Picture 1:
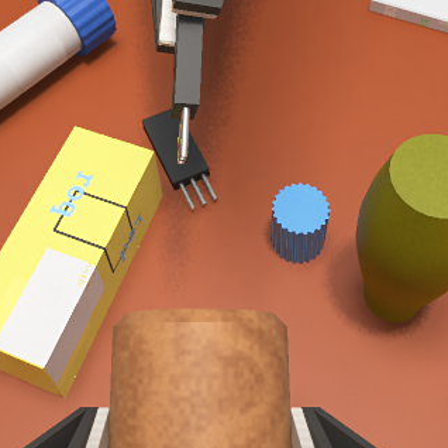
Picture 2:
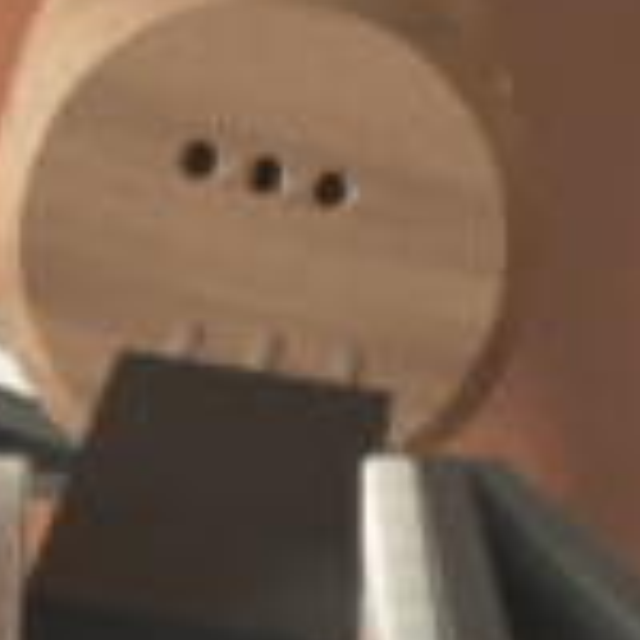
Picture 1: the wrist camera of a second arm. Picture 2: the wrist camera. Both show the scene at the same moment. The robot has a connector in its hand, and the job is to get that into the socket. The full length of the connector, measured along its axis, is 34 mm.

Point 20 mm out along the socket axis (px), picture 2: [269, 293]
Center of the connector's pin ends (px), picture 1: [182, 160]
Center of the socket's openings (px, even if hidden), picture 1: [180, 314]
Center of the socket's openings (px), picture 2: [267, 176]

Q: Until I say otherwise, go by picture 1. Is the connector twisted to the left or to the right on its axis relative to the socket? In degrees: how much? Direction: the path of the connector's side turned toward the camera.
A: 6° right
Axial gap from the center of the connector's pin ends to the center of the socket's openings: 27 mm
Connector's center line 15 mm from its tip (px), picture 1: [186, 82]
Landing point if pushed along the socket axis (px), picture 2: [267, 177]
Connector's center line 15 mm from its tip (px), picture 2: [234, 475]

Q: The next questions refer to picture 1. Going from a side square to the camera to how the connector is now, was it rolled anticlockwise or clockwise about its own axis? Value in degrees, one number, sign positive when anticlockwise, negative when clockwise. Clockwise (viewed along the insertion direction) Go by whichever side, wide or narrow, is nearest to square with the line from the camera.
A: 4
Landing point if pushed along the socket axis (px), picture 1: [180, 314]
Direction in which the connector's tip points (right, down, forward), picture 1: [-0.04, 0.96, -0.26]

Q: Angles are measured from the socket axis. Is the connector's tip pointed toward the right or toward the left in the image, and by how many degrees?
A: Toward the left, 2°

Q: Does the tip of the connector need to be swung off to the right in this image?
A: Yes.
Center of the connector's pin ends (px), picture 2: [270, 346]
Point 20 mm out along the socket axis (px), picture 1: [181, 199]

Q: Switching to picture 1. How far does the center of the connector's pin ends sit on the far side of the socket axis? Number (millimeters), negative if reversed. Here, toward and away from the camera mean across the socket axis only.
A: 0

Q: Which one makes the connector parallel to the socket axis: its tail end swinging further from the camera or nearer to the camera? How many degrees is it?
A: 5° further

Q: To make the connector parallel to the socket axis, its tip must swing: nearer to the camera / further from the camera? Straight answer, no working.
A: Nearer
